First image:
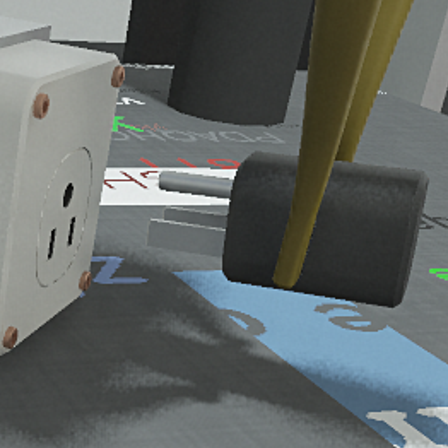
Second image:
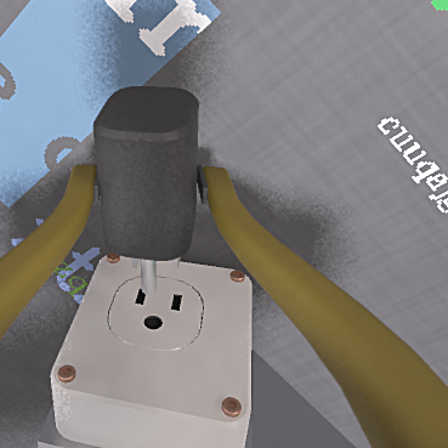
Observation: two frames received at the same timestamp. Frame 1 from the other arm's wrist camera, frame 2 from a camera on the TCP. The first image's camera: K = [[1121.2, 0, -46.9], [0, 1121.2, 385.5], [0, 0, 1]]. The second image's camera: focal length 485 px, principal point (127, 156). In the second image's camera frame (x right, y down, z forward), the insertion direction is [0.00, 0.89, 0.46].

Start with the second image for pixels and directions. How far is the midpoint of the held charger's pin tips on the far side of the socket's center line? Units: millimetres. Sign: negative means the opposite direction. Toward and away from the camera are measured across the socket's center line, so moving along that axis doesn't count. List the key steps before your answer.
The second image: tip at (153, 275), socket at (156, 309)
The first image: tip at (157, 204), socket at (64, 218)
Let g be the gap along the axis, d the offset away from the second image's camera, and s the offset to the right in the second image
s ≈ -1.3 mm
In the second image it looks 9.9 mm out along the axis: 0.71 g + 0.7 d = 9.9
In the first image it looks -8.4 mm across the axis (down is positive): 0.89 d + 0.46 s = -8.4
Solving: g = 22.6 mm, d = -8.8 mm
Answer: -8.8

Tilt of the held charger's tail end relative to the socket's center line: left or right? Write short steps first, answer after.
Tip at (153, 275)
50 mm back along its center line: (148, 133)
If it were straight, that would be at (157, 127)
The difference has a component of 9.0 px left
At about 3.89 px/mm, that's 9.0 / 3.89 = 2.3 mm
Its tail end leans asin(2.3 / 50) = 3° that way, so its tip points right
Answer: Left

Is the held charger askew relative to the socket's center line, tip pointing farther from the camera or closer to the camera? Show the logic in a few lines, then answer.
If it were straight, the held charger would be seen about 49° from end-on
It's seen about 45° from end-on
Its tail end leans 49 - 45 = 4° closer to the camera, so its tip points farther from the camera
Answer: Farther

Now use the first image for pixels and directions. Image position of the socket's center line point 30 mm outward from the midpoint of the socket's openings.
(180, 247)

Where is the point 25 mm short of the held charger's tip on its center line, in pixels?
(264, 219)

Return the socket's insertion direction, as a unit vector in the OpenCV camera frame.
[-0.88, -0.29, 0.38]

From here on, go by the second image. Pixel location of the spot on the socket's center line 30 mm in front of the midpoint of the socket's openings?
(158, 239)

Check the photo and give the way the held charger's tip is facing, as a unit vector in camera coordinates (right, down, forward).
[0.05, 0.85, 0.52]

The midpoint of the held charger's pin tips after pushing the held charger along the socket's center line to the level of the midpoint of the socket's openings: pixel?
(151, 329)

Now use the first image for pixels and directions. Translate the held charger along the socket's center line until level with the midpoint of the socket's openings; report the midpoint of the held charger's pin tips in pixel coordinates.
(69, 183)

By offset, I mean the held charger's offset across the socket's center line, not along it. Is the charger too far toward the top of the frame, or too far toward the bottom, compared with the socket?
Too far toward the top

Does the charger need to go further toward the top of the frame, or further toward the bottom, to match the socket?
Further toward the bottom
